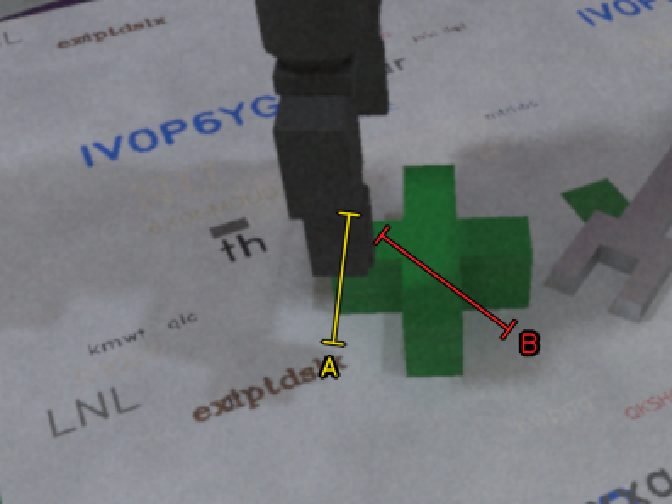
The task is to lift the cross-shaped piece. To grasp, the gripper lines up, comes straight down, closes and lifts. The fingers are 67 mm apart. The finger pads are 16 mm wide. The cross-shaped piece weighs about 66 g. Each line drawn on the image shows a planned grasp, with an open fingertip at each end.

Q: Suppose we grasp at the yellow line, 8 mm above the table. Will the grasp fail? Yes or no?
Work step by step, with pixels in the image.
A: Open fingertips: [349, 213] and [333, 343]
Way in: clear.
The fingers overlap it by 20 mm from their tips.
Width at the pads: 19 mm
Once gripped, the pads press on it head-on.
Weight: about 66 g
Center of mass: [431, 265], 33 mm horizontally from the middle of where it's gripped
The pads can hold that.
Answer: No
